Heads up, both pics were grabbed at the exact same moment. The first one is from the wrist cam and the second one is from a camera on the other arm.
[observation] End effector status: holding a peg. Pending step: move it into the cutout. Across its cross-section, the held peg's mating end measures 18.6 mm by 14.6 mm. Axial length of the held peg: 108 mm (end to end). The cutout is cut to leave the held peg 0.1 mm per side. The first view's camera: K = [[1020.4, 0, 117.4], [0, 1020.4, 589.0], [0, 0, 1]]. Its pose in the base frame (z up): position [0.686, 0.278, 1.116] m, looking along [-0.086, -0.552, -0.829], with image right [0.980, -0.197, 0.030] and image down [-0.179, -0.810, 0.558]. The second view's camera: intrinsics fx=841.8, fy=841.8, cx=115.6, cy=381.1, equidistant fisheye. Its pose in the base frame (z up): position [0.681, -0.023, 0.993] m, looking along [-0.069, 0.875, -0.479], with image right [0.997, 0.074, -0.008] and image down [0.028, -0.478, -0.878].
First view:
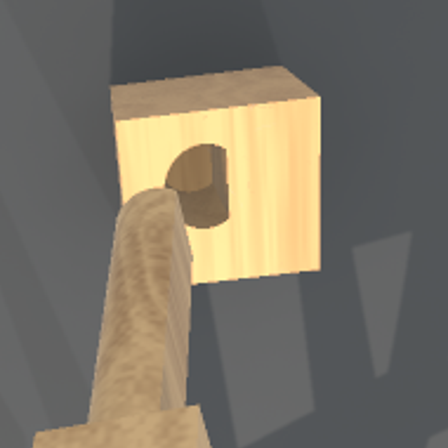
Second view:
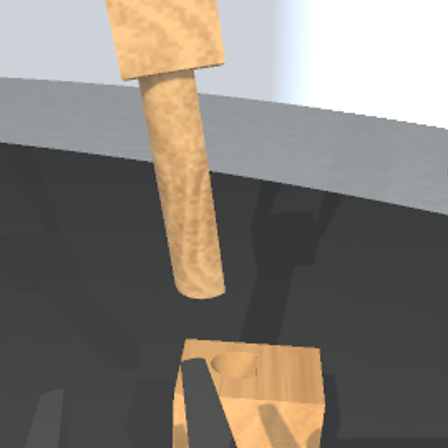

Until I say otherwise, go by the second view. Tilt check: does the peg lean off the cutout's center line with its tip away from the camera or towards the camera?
Away

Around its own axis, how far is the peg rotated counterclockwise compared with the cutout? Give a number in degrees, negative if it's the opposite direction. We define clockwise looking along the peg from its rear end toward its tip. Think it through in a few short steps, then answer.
Across its tip, its midline runs from [184, 285] to [226, 278]
Matched to the cutout, that would run from [184, 283] to [226, 281]
So it's rolled about 10° counterclockwise
=> 10

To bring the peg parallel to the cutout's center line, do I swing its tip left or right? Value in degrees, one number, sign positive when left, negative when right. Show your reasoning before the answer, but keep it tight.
Tip at [205, 282]
50 mm back along its center line: [183, 138]
If it were straight, that would be at [210, 123]
The difference has a component of 24.8 px left
At about 3.54 px/mm, that's 24.8 / 3.54 = 7.0 mm
Its rear end leans asin(7.0 / 50) = 8° that way, so its tip points right
=> 8
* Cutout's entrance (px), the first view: [204, 187]
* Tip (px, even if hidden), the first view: [160, 227]
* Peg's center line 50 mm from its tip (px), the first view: [146, 378]
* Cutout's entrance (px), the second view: [239, 364]
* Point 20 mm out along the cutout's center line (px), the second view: [243, 307]
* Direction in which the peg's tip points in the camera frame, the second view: [0.18, 0.72, 0.67]
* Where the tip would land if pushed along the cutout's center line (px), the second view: [202, 362]
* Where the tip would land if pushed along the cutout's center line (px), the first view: [152, 195]

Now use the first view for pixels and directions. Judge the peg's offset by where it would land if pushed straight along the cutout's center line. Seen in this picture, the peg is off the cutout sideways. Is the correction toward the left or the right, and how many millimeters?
Toward the right, 12.1 mm
